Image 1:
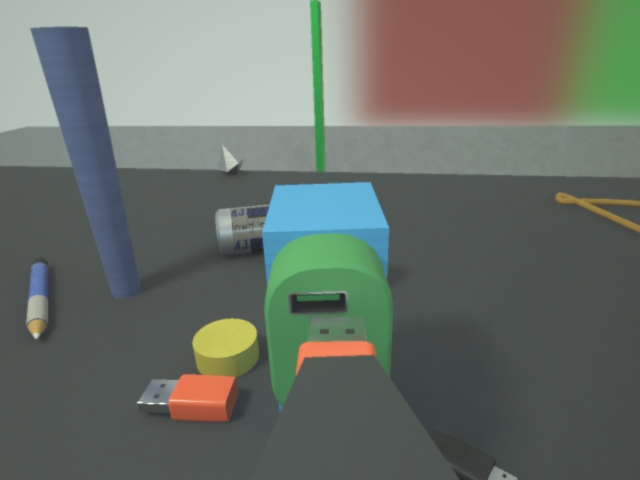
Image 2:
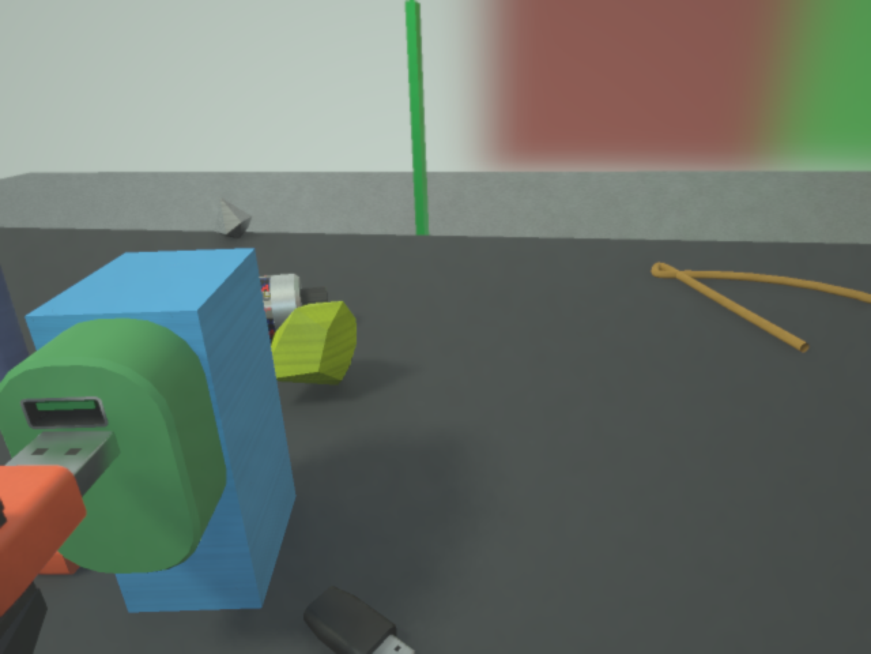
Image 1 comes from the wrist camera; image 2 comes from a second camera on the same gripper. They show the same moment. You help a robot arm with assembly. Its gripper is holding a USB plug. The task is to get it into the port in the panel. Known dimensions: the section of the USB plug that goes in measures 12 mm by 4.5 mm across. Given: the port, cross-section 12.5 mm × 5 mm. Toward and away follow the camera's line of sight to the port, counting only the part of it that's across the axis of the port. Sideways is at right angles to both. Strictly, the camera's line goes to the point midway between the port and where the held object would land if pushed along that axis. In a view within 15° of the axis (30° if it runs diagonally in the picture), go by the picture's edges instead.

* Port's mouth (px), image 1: (318, 303)
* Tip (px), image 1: (337, 324)
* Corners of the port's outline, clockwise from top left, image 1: (290, 294), (345, 292), (345, 311), (291, 313)
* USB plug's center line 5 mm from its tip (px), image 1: (337, 338)
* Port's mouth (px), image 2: (64, 413)
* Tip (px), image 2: (82, 441)
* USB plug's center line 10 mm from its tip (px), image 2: (42, 482)
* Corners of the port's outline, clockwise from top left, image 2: (22, 401), (98, 398), (106, 424), (32, 426)
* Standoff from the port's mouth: 3.7 mm
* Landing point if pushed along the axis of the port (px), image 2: (94, 428)
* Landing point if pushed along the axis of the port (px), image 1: (336, 314)
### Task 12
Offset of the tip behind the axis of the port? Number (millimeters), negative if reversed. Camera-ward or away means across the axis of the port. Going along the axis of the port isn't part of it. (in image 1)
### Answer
3.3
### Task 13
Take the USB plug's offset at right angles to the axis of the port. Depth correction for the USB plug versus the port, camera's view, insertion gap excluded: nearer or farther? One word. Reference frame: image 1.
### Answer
nearer
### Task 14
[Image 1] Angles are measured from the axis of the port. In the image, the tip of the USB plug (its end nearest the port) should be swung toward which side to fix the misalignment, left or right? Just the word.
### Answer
left
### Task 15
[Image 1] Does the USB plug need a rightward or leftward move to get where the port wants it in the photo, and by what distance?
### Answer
Leftward, 4.0 mm
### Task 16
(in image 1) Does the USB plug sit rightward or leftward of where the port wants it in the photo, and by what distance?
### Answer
Rightward, 4.0 mm
